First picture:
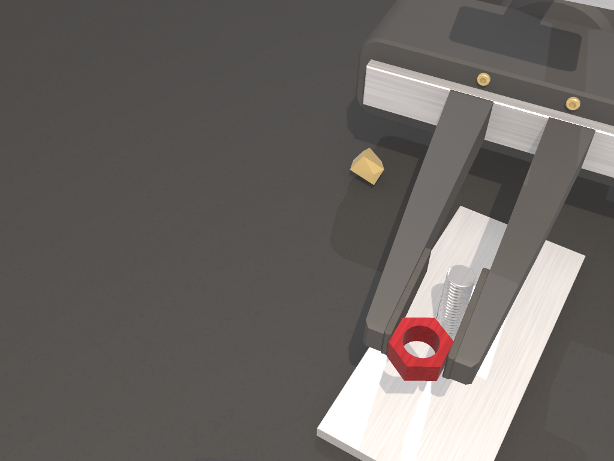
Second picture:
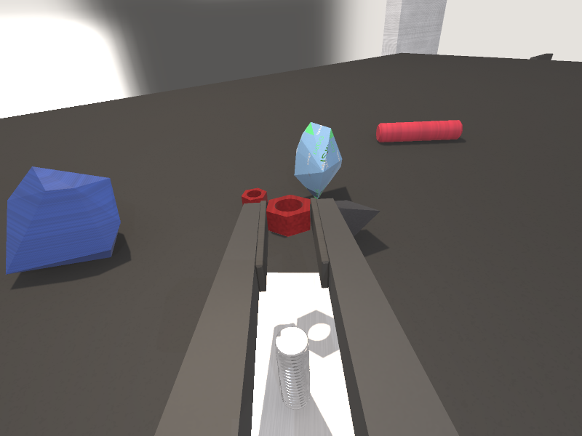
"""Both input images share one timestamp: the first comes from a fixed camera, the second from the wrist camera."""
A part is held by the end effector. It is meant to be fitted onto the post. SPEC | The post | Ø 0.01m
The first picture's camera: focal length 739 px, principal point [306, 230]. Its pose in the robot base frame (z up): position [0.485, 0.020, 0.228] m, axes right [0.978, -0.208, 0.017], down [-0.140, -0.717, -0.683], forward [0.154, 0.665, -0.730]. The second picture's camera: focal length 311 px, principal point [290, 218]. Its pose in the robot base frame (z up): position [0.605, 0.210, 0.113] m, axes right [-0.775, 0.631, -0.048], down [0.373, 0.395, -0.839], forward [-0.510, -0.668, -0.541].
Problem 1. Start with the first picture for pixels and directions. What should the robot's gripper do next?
Swing the part's top 4 deg away from the camera, pivoting on its leading end. Move the part 7 mm right and 44 mm away from the camera. Then slide it straight on.
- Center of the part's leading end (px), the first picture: [418, 356]
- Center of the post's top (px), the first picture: [461, 275]
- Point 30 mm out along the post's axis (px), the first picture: [477, 213]
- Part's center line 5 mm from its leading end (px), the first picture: [419, 347]
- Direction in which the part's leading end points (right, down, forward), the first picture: [0.01, 0.64, 0.77]
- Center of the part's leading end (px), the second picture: [289, 224]
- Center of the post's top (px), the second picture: [291, 340]
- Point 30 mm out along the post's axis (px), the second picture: [285, 259]
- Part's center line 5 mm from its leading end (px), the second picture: [289, 213]
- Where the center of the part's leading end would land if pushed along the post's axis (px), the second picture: [291, 245]
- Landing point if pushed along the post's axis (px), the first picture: [413, 375]
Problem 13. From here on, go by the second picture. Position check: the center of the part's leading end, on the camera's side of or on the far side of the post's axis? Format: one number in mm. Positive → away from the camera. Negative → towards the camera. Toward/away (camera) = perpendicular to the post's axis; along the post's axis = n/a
44
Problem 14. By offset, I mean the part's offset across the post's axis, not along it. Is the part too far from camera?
Yes
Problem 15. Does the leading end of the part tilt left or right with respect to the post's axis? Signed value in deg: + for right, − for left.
0
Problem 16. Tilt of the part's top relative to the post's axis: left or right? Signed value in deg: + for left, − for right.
0
